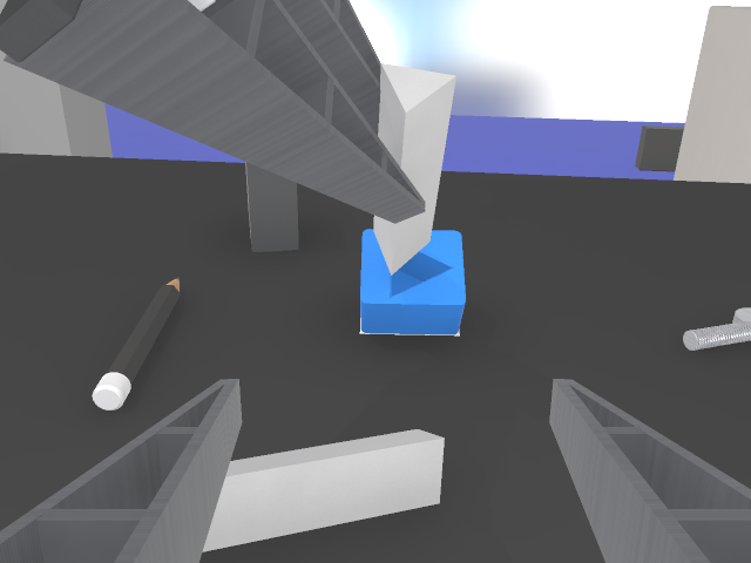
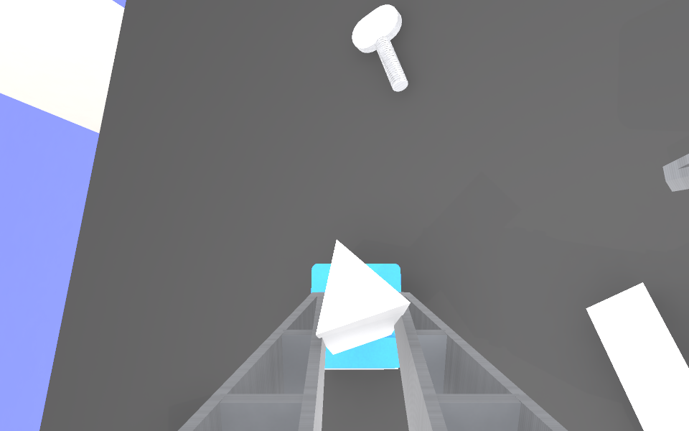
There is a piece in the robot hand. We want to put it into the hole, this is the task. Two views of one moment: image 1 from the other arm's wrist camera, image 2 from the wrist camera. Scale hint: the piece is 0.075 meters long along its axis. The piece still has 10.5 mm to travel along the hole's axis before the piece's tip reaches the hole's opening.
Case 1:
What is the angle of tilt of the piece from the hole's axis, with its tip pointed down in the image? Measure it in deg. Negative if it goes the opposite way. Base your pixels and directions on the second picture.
+1.2
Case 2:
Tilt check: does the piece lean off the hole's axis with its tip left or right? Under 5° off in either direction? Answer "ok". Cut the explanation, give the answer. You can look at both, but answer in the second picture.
ok
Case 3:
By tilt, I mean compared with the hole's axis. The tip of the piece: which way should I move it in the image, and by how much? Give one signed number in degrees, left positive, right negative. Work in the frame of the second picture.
1.7°
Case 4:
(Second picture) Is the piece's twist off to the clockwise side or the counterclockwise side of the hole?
counterclockwise
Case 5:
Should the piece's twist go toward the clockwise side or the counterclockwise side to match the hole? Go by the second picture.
clockwise
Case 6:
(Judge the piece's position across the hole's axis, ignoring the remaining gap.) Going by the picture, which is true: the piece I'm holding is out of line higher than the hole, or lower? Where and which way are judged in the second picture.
lower
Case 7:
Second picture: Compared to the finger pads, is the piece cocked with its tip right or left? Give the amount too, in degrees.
1.7° right
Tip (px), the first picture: (398, 248)
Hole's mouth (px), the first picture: (412, 265)
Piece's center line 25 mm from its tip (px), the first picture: (402, 204)
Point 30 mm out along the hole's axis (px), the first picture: (417, 216)
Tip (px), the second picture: (356, 327)
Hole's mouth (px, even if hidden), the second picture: (356, 314)
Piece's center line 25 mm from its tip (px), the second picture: (356, 319)
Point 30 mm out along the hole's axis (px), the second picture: (358, 304)
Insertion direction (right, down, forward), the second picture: [0.00, 0.29, 0.96]
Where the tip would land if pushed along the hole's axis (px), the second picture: (355, 330)
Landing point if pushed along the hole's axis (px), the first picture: (397, 264)
